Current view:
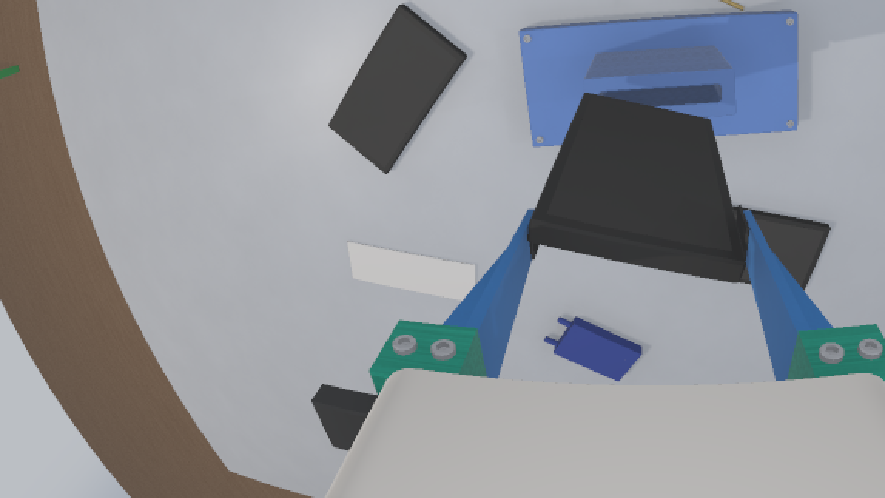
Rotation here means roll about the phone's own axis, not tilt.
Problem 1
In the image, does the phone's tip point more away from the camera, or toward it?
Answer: Away
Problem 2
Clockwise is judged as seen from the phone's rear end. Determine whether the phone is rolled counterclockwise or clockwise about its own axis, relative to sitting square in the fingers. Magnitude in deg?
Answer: Clockwise, 12 degrees
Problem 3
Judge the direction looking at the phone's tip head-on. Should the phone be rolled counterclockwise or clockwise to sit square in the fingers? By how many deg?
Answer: Clockwise, 12 degrees
